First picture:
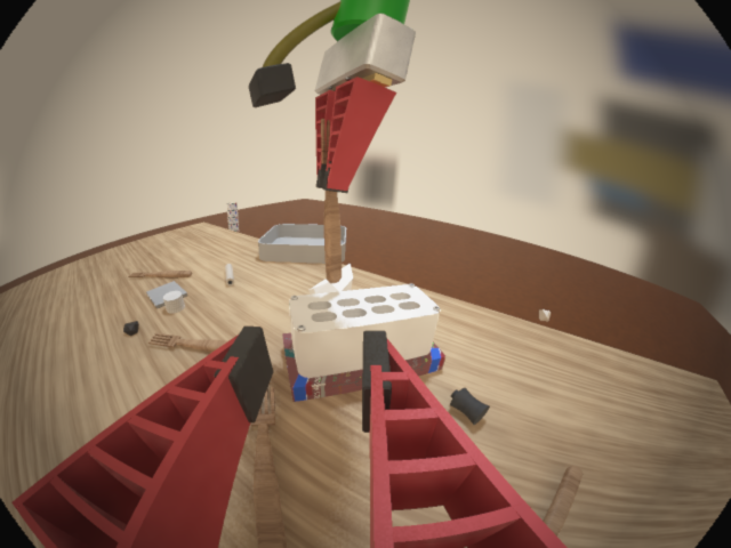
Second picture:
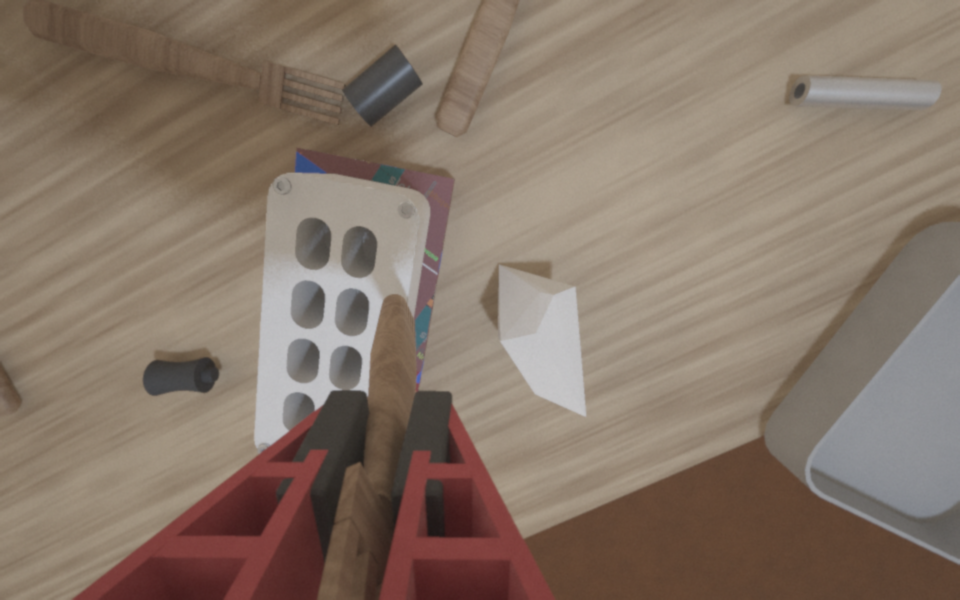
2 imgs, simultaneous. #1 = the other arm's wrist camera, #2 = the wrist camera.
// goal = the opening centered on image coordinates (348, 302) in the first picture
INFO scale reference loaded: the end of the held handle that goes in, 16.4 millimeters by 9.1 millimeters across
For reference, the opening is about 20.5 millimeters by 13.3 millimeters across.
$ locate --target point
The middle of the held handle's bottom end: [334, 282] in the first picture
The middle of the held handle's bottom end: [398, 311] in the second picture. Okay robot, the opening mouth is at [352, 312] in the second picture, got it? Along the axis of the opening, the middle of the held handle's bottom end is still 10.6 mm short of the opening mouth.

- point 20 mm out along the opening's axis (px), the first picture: [349, 281]
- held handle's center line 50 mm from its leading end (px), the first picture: [332, 225]
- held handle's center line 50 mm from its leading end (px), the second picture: [393, 366]
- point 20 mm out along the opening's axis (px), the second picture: [337, 329]
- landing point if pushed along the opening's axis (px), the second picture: [403, 303]
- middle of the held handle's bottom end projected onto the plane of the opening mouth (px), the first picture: [334, 292]
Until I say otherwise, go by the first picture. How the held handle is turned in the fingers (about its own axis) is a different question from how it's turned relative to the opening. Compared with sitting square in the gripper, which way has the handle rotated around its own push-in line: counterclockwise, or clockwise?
It has rotated counterclockwise, by 21 degrees.
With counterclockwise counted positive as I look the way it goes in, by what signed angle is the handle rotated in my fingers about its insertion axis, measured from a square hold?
21°
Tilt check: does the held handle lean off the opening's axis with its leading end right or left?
right
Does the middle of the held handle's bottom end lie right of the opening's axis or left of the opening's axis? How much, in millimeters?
left, 12.5 mm
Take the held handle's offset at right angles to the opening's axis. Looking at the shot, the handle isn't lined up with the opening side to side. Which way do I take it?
Right
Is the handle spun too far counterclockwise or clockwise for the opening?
Counterclockwise
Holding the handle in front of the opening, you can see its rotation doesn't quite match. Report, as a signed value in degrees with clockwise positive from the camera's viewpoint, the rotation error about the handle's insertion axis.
-31 degrees
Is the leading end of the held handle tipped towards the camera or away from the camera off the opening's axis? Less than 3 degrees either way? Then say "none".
towards
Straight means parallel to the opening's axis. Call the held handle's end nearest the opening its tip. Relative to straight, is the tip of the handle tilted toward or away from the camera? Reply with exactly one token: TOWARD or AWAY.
TOWARD
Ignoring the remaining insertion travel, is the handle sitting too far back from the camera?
Yes.
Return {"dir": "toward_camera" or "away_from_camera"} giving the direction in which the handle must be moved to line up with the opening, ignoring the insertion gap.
{"dir": "toward_camera"}
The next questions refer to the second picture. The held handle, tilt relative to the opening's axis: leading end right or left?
left
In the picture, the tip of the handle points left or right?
left
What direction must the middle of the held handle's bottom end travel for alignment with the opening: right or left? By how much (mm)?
left, 20.6 mm
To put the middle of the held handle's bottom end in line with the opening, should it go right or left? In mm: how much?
left, 20.6 mm
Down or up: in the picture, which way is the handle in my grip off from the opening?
up
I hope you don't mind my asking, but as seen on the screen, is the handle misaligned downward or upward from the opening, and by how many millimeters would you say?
Upward, 3.7 mm
